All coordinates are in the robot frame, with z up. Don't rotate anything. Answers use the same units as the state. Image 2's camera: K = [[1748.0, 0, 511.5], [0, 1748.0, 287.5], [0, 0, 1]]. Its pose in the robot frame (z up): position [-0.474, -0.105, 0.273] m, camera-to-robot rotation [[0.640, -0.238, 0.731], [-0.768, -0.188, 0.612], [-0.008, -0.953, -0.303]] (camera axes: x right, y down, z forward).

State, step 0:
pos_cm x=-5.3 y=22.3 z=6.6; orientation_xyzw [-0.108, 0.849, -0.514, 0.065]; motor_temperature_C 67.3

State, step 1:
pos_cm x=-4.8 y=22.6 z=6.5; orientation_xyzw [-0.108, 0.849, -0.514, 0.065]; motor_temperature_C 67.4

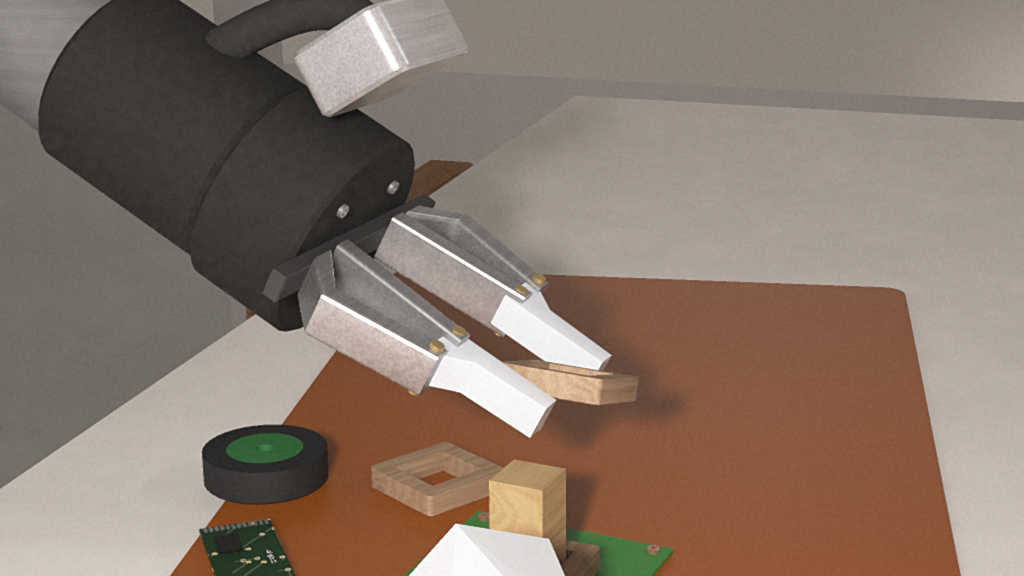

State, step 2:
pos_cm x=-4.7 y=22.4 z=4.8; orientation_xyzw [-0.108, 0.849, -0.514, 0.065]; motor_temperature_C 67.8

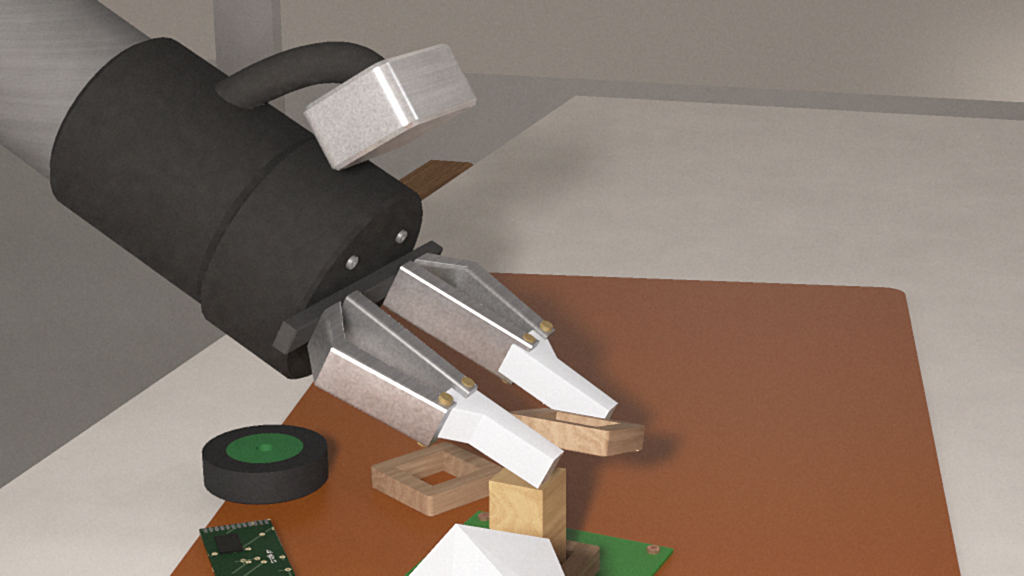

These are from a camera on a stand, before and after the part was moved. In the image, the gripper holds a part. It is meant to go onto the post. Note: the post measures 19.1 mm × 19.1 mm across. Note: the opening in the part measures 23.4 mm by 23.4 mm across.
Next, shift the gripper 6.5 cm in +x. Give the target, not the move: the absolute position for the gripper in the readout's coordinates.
x=1.8 y=22.4 z=4.8
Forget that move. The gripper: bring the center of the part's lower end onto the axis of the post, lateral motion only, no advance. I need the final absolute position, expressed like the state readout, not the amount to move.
x=-6.4 y=22.9 z=4.8
